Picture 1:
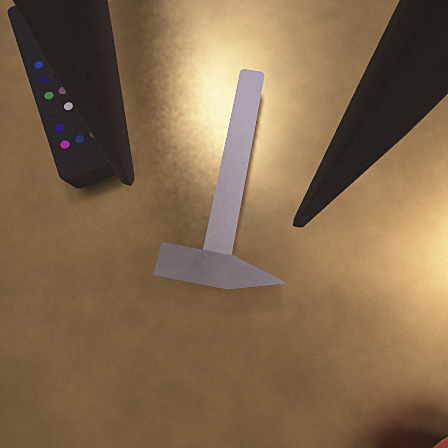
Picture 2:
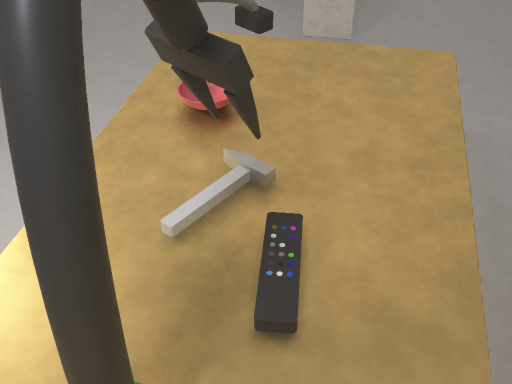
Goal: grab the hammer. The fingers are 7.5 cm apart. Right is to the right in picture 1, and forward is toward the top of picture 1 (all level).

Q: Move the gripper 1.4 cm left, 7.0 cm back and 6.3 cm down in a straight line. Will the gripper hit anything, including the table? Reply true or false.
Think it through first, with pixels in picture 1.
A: Path of the gripper's tip: (211, 202) to (193, 337)
Height above the table: 9.6 cm to 3.3 cm
Nothing is in the way.
Answer: false
